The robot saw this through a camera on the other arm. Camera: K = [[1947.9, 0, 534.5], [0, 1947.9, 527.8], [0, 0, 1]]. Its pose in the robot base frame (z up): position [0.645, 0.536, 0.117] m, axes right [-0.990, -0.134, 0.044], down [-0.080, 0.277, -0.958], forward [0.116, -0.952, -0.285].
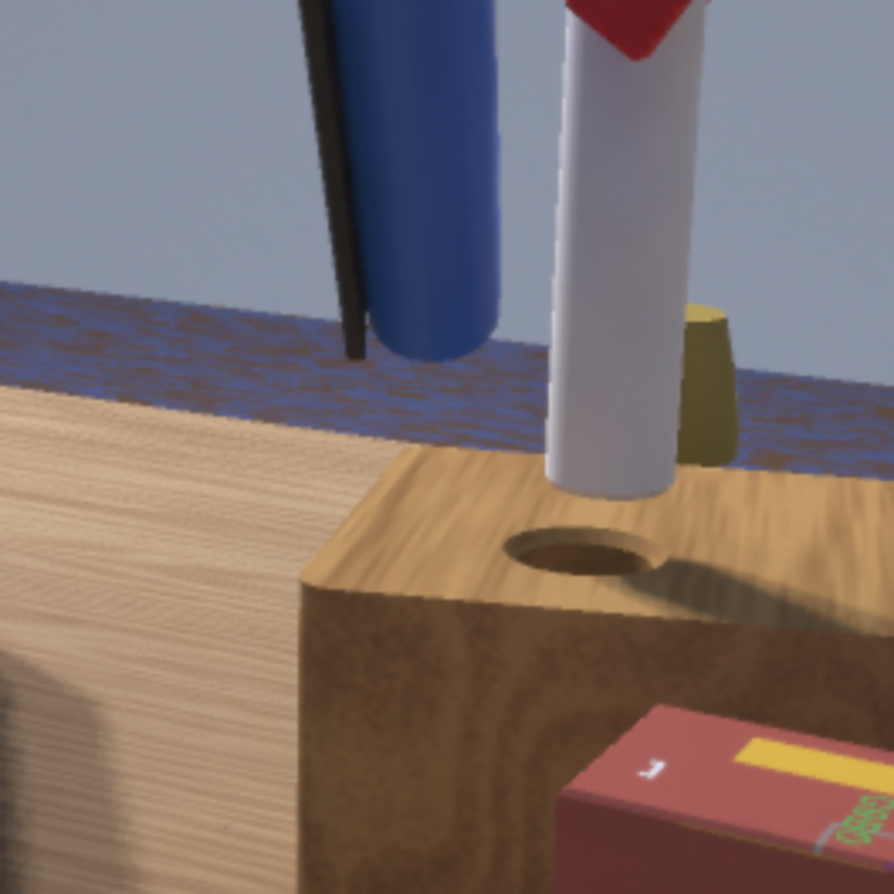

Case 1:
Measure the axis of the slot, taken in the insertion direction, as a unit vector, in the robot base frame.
[0.00, 0.00, -1.00]

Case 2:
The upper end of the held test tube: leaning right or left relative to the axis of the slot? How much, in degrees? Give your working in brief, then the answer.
Tip at (609, 484)
30 mm back along its center line: (624, 216)
If it were straight, that would be at (624, 216)
The difference has a component of 0.2 px right
At about 9.29 px/mm, that's 0.2 / 9.29 = 0.0 mm
Its upper end leans asin(0.0 / 30) = 0° that way
=> 0°

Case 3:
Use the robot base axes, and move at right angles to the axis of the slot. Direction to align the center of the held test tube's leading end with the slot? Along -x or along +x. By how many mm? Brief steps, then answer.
Move right ≈ -2.3 mm, along [-1.00, -0.09, 0.00]
Move farther from the camera ≈ 0.5 mm, along [0.09, -1.00, 0.00]
x: -2.3 × -1.0 + 0.5 × 0.09 = 2.3 mm
=> 2.3 mm +x

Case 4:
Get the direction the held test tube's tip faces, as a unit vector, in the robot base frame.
[0.00, 0.00, -1.00]

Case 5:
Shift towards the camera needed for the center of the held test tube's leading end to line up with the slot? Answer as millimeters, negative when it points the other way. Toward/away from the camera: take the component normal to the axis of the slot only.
-0.5

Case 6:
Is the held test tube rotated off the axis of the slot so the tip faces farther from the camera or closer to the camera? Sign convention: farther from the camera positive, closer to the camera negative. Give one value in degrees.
0

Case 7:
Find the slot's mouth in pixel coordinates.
(585, 550)

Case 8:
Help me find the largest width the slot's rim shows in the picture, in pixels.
137

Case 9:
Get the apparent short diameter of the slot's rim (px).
40

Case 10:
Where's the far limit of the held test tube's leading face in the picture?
(609, 470)

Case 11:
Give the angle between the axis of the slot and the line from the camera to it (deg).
73

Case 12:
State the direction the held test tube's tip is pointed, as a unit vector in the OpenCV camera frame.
[-0.04, 0.96, 0.28]

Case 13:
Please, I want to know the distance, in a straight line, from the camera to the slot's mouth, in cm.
22.1 cm

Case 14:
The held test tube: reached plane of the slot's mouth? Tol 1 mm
No

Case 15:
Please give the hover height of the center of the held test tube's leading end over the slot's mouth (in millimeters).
8.0

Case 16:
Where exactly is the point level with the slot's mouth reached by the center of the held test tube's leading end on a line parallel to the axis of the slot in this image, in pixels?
(605, 552)

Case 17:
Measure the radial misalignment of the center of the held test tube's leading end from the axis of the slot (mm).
2.4
